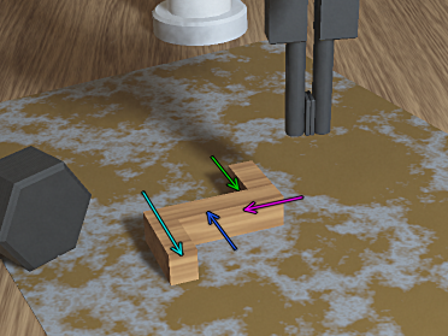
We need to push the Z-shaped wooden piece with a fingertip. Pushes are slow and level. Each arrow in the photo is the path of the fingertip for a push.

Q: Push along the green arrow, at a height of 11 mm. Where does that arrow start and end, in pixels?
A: From (212, 157) to (237, 188)

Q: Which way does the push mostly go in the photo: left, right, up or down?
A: down

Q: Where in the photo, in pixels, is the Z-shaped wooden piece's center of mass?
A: (214, 218)

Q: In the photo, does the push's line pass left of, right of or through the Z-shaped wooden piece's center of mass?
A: Right of it

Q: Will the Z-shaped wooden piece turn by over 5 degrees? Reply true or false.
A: true
